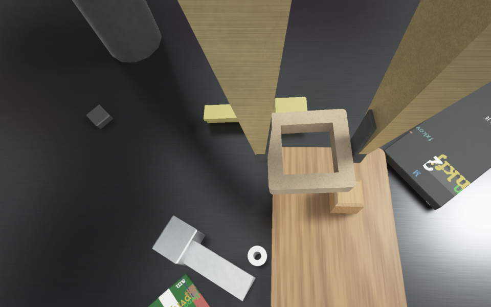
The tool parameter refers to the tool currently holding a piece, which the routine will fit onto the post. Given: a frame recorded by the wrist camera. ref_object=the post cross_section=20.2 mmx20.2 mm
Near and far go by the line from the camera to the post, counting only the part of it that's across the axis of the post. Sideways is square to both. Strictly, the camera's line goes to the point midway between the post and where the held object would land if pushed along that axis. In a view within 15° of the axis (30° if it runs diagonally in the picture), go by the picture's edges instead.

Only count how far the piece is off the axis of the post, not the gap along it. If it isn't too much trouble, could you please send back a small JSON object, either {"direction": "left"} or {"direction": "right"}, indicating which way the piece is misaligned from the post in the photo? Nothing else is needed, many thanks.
{"direction": "left"}
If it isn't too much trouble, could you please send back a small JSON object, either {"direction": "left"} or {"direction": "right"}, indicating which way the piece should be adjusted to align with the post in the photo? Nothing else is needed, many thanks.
{"direction": "right"}
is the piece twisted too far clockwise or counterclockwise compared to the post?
counterclockwise
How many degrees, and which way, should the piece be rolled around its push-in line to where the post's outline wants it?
3° clockwise.
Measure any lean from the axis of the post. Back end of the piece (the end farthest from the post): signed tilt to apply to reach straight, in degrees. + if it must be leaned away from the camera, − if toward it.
4°
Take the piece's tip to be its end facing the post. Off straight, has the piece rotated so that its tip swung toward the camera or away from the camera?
Away from the camera
